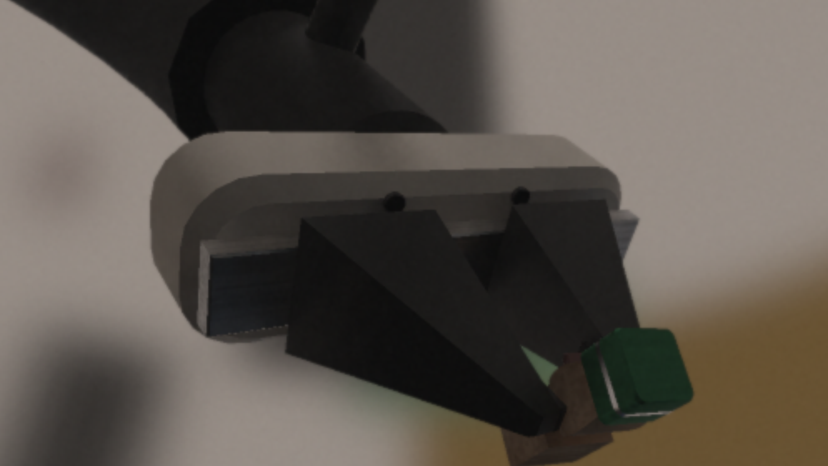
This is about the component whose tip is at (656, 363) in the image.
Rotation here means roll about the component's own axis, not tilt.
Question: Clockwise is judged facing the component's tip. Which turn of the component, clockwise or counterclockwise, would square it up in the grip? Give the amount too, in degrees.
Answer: 9 deg counterclockwise

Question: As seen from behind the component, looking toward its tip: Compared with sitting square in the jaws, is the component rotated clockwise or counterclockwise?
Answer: counterclockwise

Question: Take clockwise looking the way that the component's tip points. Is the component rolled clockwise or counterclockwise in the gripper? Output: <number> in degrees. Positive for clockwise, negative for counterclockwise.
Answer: -9
